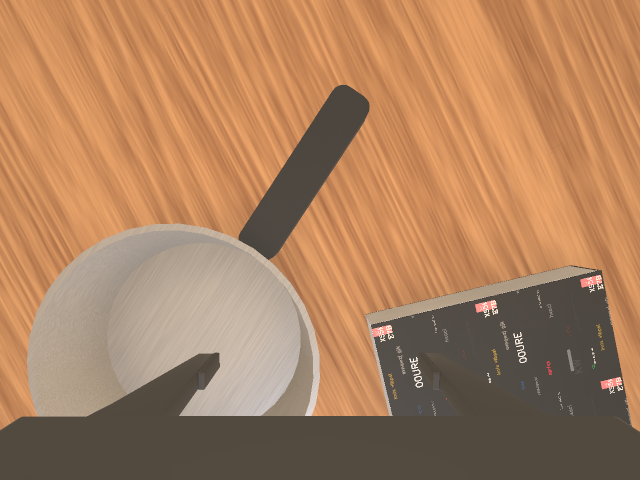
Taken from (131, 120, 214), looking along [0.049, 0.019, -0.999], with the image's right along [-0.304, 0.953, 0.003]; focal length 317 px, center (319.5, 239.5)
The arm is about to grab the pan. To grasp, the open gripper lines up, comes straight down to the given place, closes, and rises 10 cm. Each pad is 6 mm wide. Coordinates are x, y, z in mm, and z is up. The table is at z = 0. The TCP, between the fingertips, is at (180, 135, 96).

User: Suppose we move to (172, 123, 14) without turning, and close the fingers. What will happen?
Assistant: It swings in the fingers, since they grip too far from its center of mass.
